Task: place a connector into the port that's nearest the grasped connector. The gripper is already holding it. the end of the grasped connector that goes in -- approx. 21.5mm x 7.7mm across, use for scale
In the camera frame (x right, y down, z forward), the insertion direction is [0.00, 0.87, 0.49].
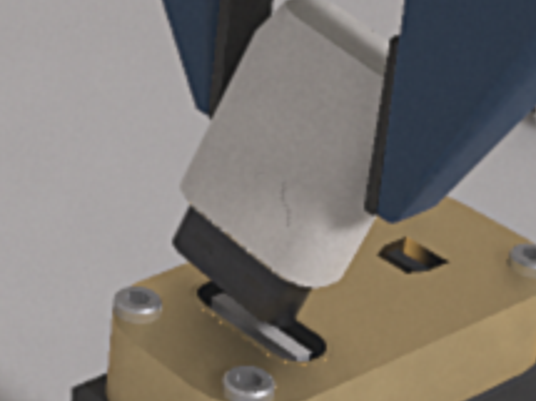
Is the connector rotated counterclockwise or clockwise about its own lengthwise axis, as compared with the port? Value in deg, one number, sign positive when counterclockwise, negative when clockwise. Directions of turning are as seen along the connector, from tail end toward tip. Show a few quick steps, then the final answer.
Across its tip, its midline runs from [177, 235] to [288, 327]
Matched to the port, that would run from [185, 234] to [280, 329]
So it's rolled about 9° counterclockwise
Answer: +9

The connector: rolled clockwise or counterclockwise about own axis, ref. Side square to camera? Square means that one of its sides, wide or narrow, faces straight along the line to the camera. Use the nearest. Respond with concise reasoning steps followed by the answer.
Across its tip, its midline runs from [177, 235] to [288, 327]
Square to the camera, that would run from [164, 244] to [299, 316]
So it's rolled about 24° clockwise
Answer: Clockwise

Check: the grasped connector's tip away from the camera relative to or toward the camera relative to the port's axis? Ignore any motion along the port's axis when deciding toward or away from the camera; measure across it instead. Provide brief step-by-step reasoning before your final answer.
Tip at [231, 280], port at [260, 319]
Gap along the axis ≈ 3.0 mm
Pushed straight in, it lands at [229, 297]
Its miss has a component of 17.3 px away from the camera
Scale that way ≈ 3.94 px/mm
Offset = 17.3 / 3.94 = 4.4 mm
Answer: Away

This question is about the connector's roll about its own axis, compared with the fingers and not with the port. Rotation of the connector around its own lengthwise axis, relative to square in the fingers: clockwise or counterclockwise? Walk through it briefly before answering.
Across its tip, its midline runs from [177, 235] to [288, 327]
Square in the fingers, that would run from [186, 234] to [279, 329]
So it's rolled about 11° counterclockwise
Answer: Counterclockwise

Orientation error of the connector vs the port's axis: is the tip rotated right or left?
Left

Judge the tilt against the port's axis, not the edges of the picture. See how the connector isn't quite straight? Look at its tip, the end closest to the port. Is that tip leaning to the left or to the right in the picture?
Left
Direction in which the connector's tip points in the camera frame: [-0.32, 0.81, 0.49]
